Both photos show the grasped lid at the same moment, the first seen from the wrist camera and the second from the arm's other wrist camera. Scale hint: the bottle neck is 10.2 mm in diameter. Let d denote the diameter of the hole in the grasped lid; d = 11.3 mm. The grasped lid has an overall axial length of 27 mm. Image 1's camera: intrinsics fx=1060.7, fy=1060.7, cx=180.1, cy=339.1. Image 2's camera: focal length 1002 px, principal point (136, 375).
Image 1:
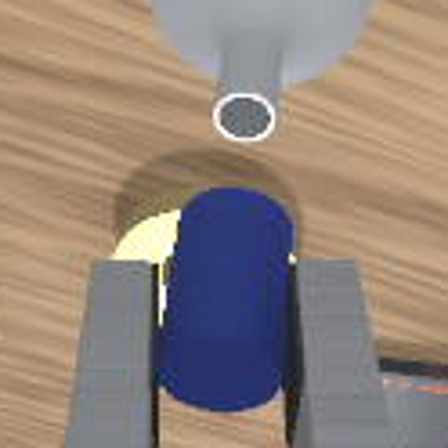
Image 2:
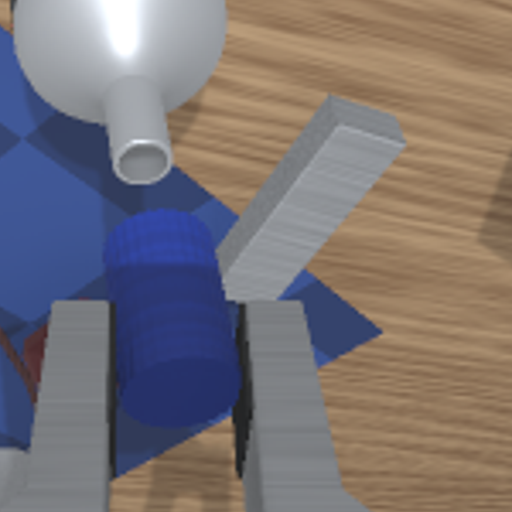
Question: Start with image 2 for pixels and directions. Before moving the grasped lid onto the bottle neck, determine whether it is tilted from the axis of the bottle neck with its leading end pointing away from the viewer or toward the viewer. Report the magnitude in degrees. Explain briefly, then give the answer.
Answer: Leading end at (157, 249)
20 mm back along its center line: (175, 353)
If it were straight, that would be at (175, 354)
The difference has a component of 1.4 px toward the viewer
At about 4.14 px/mm, that's 1.4 / 4.14 = 0.3 mm
Its rear end leans asin(0.3 / 20) = 1° that way, so its leading end points away from the viewer
Answer: 1° away
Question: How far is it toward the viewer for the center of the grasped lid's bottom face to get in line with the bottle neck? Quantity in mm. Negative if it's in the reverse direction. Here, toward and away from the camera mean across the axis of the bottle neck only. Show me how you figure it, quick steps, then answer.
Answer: Image 2: leading end at (157, 249), bottle neck at (143, 163)
Image 1: leading end at (234, 228), bottle neck at (244, 118)
Let g be the gap along the axis, d the offset away from image 2's camera, and s the offset to the right in image 2
s ≈ 0.0 mm
In image 2 it looks 13.0 mm out along the axis: 0.69 g + 0.72 d = 13.0
In image 1 it looks 16.0 mm out along the axis: 0.64 g - 0.76 d + 0.14 s = 16.0
Solving: g = 21.7 mm, d = -2.8 mm
Answer: -2.8
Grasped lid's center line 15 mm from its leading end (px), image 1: (225, 306)
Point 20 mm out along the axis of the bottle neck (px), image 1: (233, 206)
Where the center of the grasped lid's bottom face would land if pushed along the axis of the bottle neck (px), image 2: (140, 151)
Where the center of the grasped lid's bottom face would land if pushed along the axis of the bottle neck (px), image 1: (246, 131)
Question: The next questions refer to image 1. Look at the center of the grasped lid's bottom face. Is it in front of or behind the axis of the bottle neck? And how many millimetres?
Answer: 2.7 mm behind
